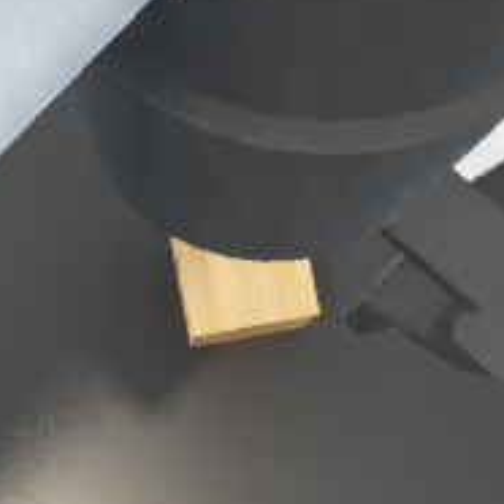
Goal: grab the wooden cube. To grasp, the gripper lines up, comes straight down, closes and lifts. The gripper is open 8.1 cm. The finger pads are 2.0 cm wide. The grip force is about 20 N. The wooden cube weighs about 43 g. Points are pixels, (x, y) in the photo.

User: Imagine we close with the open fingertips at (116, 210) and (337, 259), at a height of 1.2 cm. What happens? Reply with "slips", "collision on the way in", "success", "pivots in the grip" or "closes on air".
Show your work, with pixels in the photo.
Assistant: Way in: clear.
The fingers overlap it by 2.9 cm from their tips.
Width at the pads: 4.7 cm
Once gripped, the pads press on it about 10° from head-on.
Weight: about 43 g
Center of mass: (239, 273), 1.4 cm horizontally from the middle of where it's gripped
The pads can hold that.
Answer: success
